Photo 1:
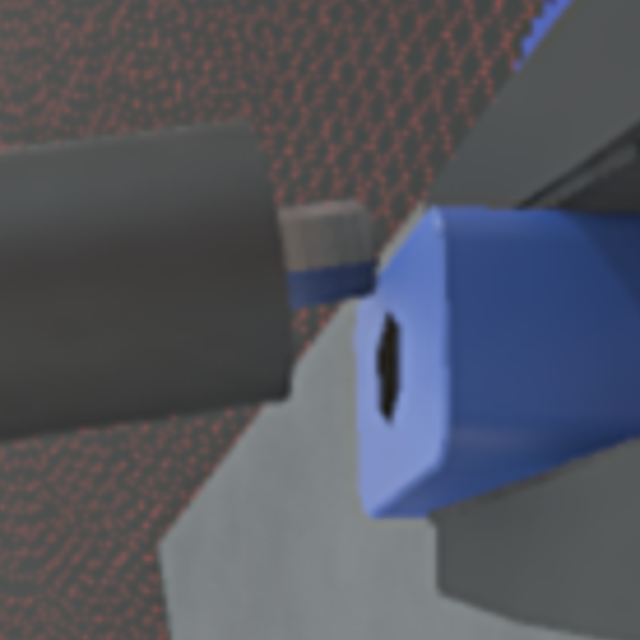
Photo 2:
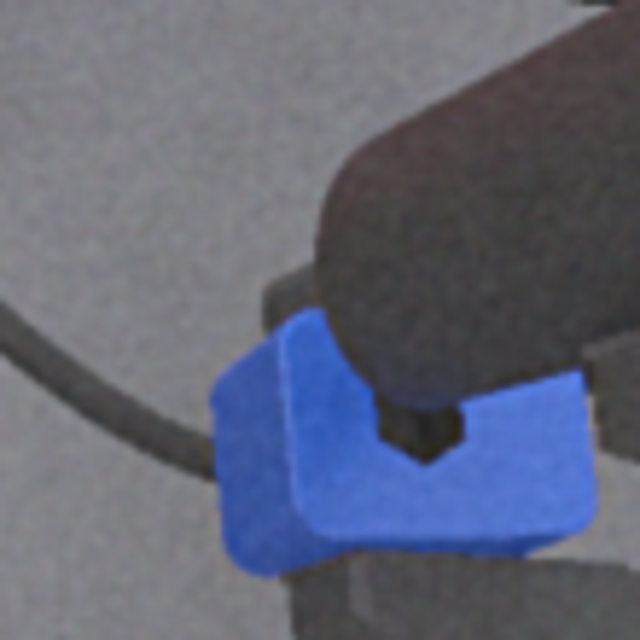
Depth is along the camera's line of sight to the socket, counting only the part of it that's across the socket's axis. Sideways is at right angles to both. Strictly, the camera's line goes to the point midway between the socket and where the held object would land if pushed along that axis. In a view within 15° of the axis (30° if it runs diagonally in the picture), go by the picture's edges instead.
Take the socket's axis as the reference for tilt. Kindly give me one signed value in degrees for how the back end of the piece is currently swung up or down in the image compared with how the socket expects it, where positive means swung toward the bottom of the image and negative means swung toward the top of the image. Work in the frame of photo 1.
+9°
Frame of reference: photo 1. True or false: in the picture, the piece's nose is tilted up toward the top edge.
True
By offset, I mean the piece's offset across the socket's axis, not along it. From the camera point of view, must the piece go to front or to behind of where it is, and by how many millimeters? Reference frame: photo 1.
To front, 5.9 mm
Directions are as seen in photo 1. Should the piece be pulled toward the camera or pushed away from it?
pulled
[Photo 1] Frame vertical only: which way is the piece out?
Toward the top
